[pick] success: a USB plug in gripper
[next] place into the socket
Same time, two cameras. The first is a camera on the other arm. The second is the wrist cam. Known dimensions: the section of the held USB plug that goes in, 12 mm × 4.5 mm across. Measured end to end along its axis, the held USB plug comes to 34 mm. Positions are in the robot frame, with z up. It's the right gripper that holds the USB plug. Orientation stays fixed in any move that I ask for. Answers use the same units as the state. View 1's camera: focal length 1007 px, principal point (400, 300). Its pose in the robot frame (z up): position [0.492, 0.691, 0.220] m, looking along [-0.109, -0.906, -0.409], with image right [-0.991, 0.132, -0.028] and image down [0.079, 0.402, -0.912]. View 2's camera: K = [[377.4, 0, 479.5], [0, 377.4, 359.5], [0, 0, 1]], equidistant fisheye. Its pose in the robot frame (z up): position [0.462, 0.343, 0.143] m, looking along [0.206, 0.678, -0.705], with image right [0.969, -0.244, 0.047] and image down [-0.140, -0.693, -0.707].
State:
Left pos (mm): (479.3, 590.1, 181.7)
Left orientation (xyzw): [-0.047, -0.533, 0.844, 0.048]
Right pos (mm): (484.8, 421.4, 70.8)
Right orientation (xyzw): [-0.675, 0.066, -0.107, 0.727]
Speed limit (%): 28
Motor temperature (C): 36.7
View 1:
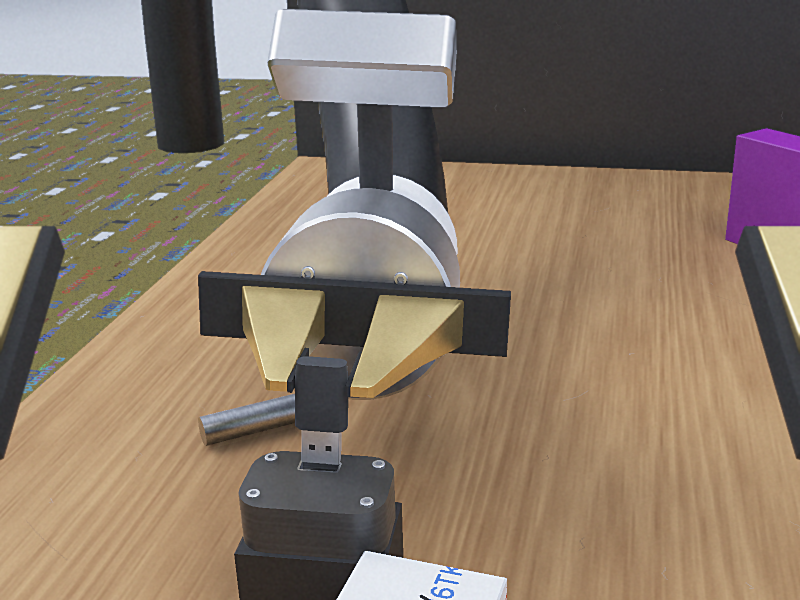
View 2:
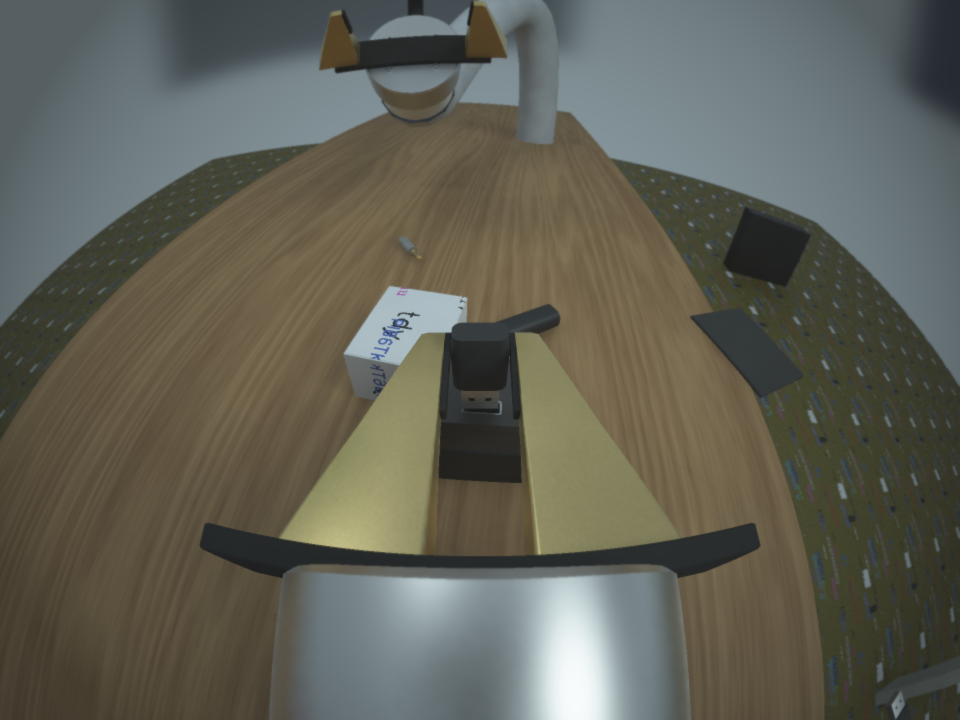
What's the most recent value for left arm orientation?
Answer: [-0.047, -0.533, 0.844, 0.048]
